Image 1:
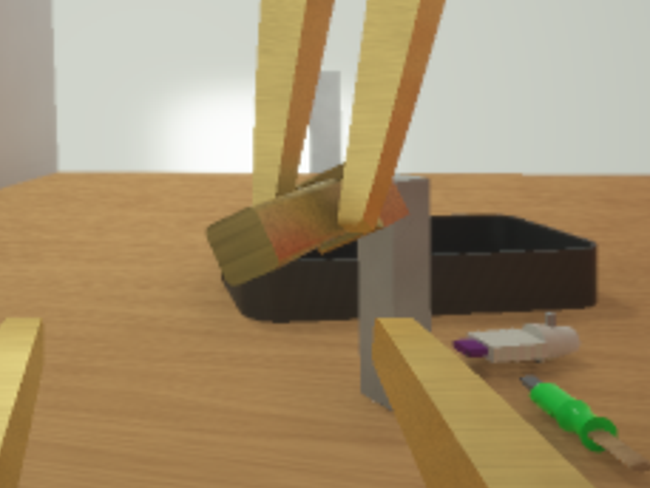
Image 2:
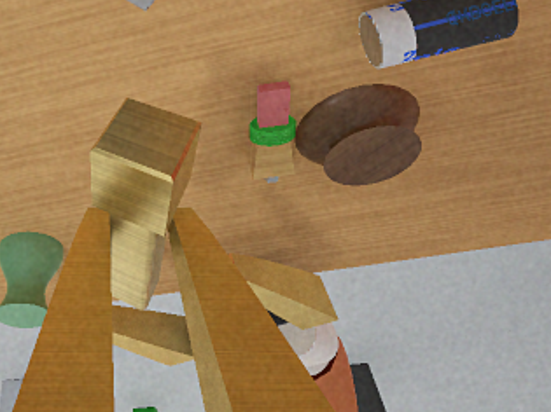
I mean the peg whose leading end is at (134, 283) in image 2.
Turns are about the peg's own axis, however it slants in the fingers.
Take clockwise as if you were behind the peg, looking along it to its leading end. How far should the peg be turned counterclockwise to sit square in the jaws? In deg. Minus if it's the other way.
27
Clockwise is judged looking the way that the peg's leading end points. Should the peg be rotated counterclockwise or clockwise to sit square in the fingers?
counterclockwise
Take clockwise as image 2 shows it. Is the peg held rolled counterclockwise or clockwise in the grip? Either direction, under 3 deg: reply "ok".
clockwise
